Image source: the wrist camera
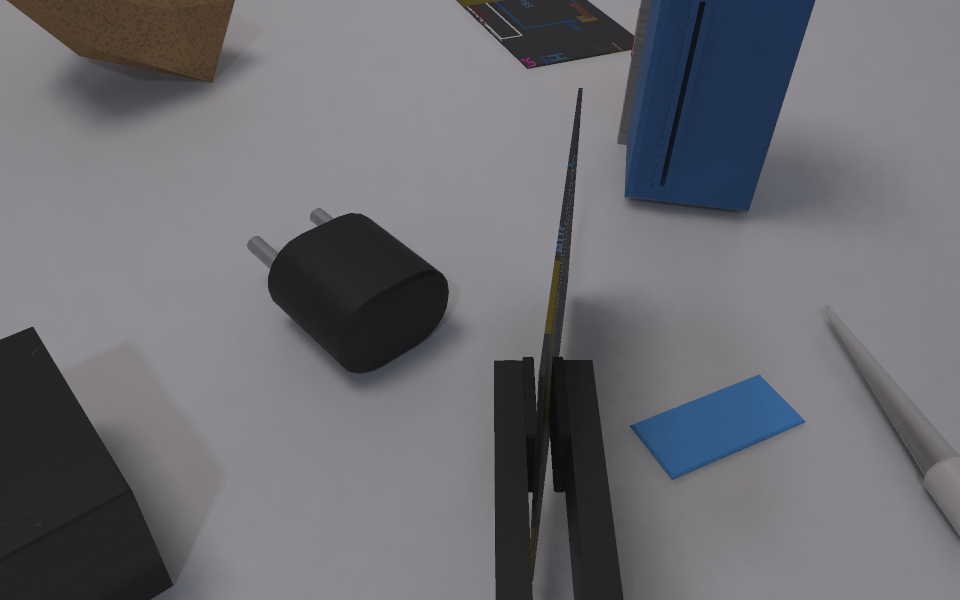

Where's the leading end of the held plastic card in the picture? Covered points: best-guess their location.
x=572, y=192
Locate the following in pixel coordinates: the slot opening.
x=680, y=101
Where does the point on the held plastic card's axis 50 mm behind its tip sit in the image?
x=554, y=337
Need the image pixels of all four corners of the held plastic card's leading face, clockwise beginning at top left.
x=578, y=93, x=582, y=93, x=568, y=275, x=564, y=275
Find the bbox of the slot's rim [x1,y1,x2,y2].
[660, 4, 705, 183]
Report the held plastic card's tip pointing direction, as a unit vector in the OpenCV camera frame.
[0.15, -0.65, 0.74]
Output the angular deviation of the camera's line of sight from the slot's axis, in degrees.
28°
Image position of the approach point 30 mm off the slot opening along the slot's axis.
x=684, y=161
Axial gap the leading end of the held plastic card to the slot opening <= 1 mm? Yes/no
No
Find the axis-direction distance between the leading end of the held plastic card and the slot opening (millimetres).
42.4 mm
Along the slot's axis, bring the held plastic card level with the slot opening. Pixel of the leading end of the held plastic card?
x=583, y=105
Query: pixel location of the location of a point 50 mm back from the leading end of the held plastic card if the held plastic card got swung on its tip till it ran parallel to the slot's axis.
x=554, y=339
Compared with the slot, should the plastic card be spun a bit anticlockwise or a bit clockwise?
clockwise
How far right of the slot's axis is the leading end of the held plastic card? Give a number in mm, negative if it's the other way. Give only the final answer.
-26.0
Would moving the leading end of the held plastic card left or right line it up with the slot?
Right
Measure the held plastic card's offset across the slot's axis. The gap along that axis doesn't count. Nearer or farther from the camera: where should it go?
nearer
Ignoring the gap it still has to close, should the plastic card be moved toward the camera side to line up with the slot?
Yes
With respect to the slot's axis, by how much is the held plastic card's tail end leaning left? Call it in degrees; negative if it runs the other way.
0
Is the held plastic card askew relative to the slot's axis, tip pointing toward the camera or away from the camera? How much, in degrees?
Away, 1°
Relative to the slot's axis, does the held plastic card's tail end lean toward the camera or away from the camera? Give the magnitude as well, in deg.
Toward, 1°
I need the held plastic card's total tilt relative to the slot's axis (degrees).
1°
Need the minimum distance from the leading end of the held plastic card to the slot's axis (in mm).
26.0 mm
